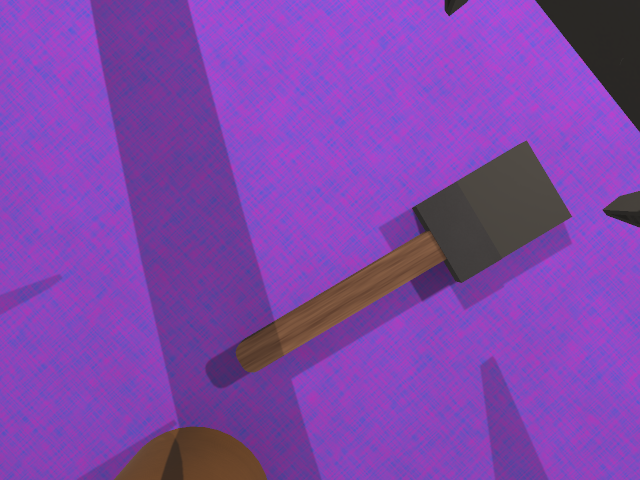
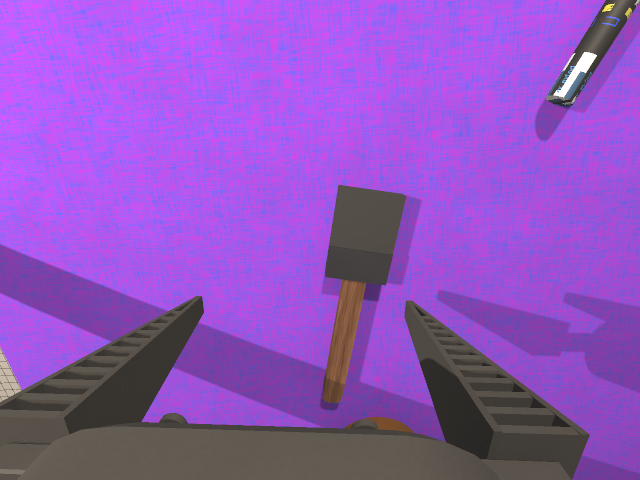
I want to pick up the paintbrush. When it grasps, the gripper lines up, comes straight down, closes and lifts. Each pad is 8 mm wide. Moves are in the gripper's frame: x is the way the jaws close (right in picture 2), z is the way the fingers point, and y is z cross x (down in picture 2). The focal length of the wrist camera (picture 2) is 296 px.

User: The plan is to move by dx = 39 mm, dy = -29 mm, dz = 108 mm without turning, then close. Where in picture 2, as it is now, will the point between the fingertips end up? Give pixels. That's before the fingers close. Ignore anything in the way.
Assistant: (368, 194)

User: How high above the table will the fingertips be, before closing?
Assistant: 6 mm

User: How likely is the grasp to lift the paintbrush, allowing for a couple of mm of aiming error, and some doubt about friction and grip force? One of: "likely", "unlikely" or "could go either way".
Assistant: likely

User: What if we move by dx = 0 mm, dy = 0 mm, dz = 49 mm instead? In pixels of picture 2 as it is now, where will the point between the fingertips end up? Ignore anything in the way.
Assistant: (310, 261)

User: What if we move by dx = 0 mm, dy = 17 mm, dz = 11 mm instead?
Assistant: (305, 324)

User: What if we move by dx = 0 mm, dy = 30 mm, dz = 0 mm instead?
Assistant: (304, 363)

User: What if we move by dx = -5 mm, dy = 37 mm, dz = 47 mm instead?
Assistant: (301, 318)
